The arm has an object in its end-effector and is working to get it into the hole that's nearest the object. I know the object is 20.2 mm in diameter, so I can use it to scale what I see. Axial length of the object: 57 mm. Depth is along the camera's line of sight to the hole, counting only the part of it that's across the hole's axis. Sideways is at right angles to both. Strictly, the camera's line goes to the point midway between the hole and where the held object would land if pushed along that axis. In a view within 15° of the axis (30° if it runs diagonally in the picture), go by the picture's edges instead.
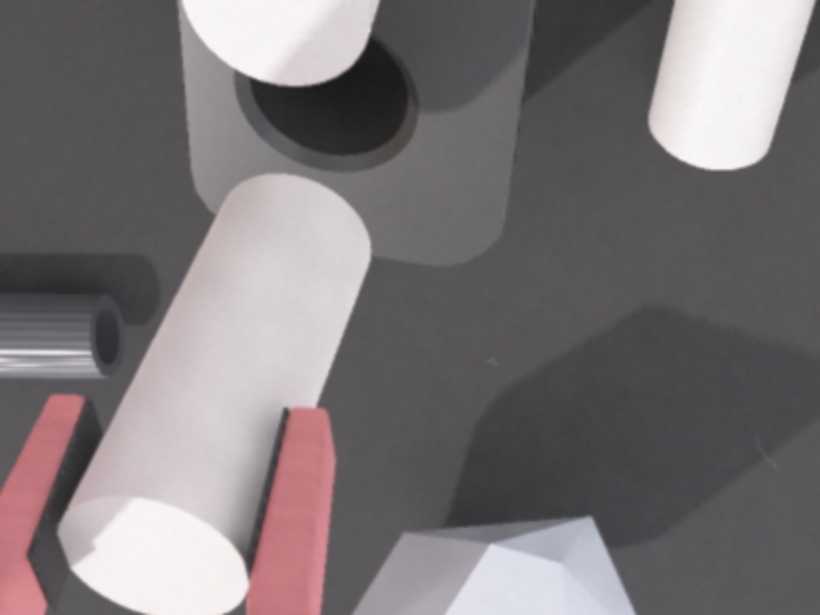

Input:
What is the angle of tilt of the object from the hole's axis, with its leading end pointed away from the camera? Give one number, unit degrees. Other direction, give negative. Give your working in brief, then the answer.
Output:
Leading end at (297, 233)
50 mm back along its center line: (174, 512)
If it were straight, that would be at (207, 527)
The difference has a component of 4.0 px towards the camera
At about 5.37 px/mm, that's 4.0 / 5.37 = 0.7 mm
Its back end leans asin(0.7 / 50) = 1° that way, so its leading end points away from the camera
Final answer: +1

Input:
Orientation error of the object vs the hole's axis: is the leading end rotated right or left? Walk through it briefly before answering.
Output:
Leading end at (297, 233)
50 mm back along its center line: (174, 512)
If it were straight, that would be at (207, 527)
The difference has a component of 36.0 px left
At about 9.5 px/mm, that's 36.0 / 9.5 = 3.8 mm
Its back end leans asin(3.8 / 50) = 4° that way, so its leading end points right
Final answer: Right

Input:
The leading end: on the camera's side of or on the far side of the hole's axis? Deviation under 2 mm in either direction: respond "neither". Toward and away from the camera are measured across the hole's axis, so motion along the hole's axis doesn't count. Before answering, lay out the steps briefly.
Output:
Leading end at (297, 233), hole at (327, 97)
Gap along the axis ≈ 21.4 mm
Pushed straight in, it lands at (327, 136)
Its miss has a component of 36.8 px away from the camera
Scale that way ≈ 5.7 px/mm
Offset = 36.8 / 5.7 = 6.5 mm
Final answer: Far side
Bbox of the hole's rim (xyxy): [246, 26, 406, 162]
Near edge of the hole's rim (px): (346, 32)
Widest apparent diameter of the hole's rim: 166 px
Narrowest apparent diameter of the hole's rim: 129 px
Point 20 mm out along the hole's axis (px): (298, 187)
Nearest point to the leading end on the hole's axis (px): (296, 193)
